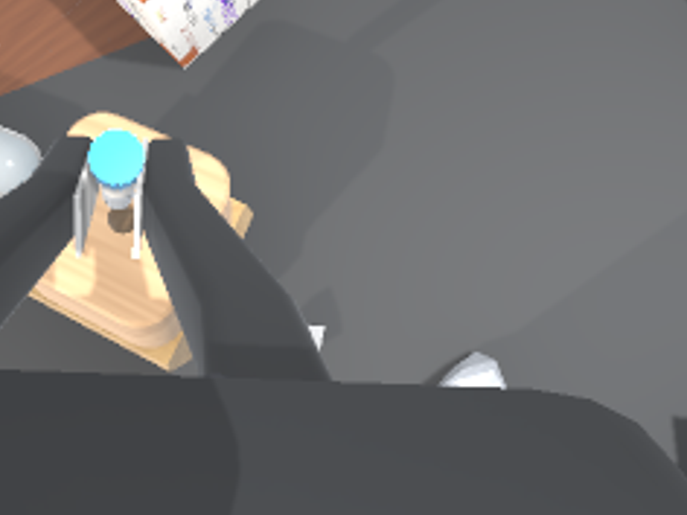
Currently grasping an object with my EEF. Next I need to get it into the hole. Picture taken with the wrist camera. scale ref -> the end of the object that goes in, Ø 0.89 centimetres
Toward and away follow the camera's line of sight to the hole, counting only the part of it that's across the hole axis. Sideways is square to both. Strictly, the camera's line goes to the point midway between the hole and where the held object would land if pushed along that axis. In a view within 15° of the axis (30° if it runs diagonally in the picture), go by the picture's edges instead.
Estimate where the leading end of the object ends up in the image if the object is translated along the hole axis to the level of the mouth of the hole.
(124, 210)

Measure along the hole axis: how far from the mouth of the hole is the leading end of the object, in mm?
13.0 mm

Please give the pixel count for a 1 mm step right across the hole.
3.3

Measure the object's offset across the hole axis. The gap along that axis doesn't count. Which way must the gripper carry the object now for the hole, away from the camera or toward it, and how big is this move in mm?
Toward the camera, 2.1 mm.

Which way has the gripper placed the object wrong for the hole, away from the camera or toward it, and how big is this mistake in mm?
Away from the camera, 2.1 mm.

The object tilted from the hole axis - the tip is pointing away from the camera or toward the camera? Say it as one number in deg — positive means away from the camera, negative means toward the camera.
17.3

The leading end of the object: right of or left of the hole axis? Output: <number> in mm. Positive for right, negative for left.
0.8

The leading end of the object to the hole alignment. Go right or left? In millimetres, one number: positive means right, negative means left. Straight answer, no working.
-0.8

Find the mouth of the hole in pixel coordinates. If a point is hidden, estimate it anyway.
(123, 217)

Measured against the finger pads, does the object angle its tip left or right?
Left

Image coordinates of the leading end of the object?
(118, 195)

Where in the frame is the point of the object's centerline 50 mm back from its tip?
(117, 171)
